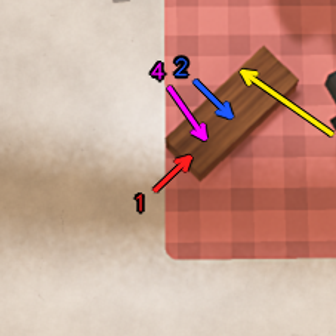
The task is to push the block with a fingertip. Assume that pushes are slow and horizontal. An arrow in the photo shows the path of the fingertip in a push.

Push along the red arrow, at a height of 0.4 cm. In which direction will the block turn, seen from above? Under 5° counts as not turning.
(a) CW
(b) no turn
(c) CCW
b
